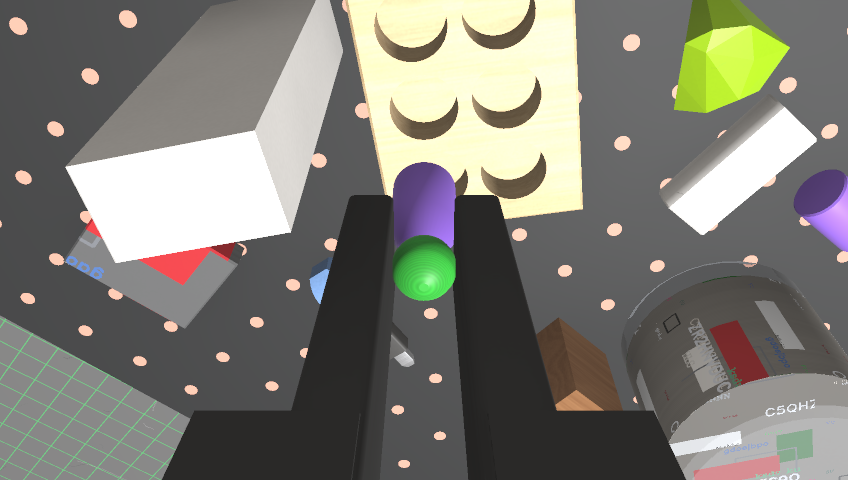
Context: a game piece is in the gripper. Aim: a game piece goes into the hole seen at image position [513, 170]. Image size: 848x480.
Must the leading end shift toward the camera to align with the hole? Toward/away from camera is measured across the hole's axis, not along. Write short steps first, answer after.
Leading end at (424,188), hole at (513,170)
Gap along the axis ≈ 11.7 mm
Pushed straight in, it lands at (424,167)
Its miss has a component of 13.3 px toward the camera
Scale that way ≈ 3.35 px/mm
Offset = 13.3 / 3.35 = 4.0 mm
So: no
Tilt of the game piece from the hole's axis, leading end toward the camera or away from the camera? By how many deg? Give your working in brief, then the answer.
If it were straight, the game piece would be seen about 29° from end-on
It's seen about 29° from end-on
Its back end leans 29 - 29 = 0°
So: 0°
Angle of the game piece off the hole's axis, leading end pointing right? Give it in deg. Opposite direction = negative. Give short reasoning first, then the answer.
Leading end at (424,188)
30 mm back along its center line: (424,256)
If it were straight, that would be at (424,254)
The difference has a component of 0.4 px left
At about 4.57 px/mm, that's 0.4 / 4.57 = 0.1 mm
Its back end leans asin(0.1 / 30) = 0° that way
So: 0
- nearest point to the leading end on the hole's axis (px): (518,191)
